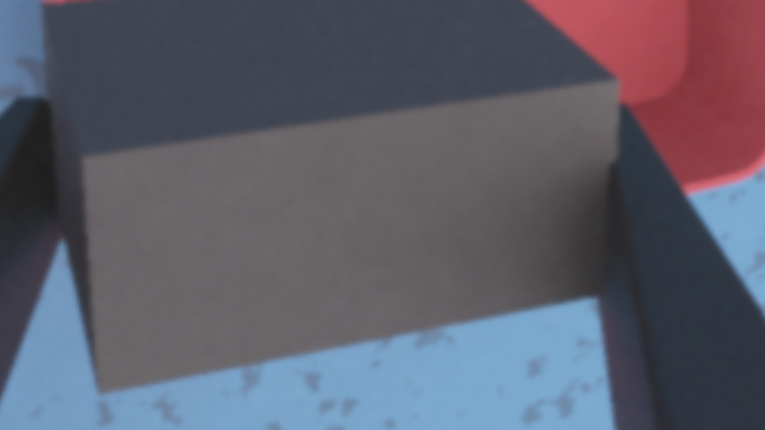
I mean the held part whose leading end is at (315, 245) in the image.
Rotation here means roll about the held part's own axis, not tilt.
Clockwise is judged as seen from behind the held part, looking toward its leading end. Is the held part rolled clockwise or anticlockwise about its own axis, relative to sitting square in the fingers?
Anticlockwise
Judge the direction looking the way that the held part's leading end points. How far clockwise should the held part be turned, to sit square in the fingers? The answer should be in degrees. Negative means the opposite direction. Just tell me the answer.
20
